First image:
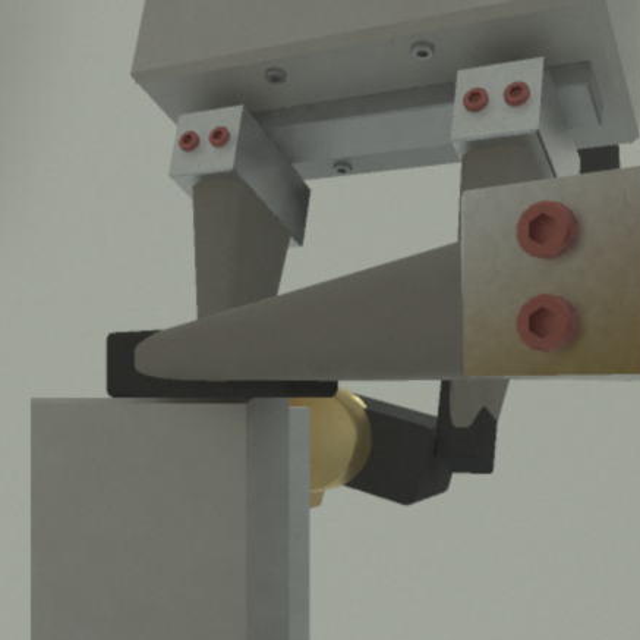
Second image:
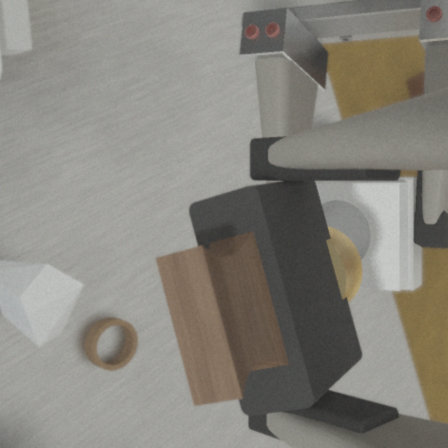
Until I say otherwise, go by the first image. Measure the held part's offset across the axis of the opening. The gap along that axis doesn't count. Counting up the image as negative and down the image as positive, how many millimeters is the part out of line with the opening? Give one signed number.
-14 mm
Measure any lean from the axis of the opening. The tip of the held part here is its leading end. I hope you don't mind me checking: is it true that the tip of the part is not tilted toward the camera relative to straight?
No
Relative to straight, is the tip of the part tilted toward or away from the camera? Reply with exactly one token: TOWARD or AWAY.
TOWARD
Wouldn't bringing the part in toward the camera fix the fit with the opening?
Yes
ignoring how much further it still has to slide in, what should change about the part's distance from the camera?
make it closer
